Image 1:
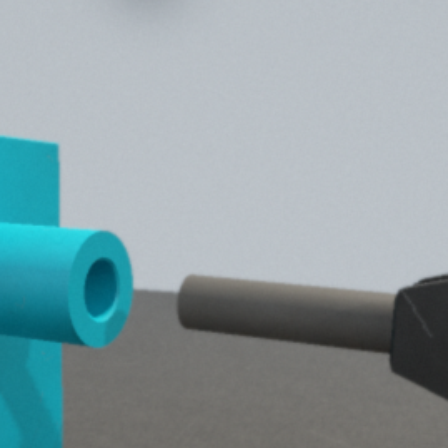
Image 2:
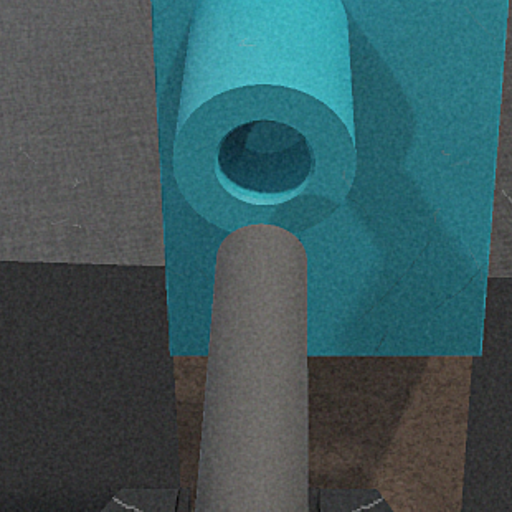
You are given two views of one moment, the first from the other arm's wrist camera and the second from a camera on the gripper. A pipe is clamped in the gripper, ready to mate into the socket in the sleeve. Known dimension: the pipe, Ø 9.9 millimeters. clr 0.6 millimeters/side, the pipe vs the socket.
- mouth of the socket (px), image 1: (102, 289)
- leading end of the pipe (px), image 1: (189, 301)
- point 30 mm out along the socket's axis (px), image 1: (250, 305)
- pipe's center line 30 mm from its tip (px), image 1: (351, 319)
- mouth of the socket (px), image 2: (264, 163)
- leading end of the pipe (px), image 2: (261, 261)
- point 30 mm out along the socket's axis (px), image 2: (258, 327)
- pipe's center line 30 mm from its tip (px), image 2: (253, 465)
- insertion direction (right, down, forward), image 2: [0.00, -0.48, 0.88]
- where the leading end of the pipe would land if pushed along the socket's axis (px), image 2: (265, 167)
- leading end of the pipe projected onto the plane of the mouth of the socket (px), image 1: (103, 292)
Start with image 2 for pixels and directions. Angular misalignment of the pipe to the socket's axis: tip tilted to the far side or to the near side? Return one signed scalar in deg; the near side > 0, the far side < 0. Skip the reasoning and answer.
0
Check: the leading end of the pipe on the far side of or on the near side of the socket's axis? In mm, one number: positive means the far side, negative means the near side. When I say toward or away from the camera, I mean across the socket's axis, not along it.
+0.5
